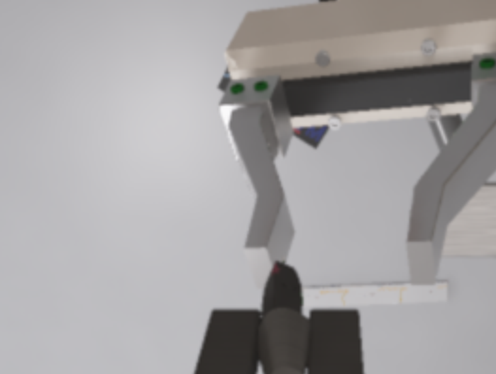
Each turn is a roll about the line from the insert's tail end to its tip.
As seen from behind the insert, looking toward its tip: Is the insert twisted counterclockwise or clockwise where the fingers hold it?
clockwise

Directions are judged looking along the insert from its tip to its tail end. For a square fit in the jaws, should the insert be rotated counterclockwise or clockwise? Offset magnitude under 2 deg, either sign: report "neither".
clockwise

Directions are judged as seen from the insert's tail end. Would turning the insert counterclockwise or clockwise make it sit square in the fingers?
counterclockwise

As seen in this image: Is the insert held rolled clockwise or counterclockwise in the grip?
clockwise
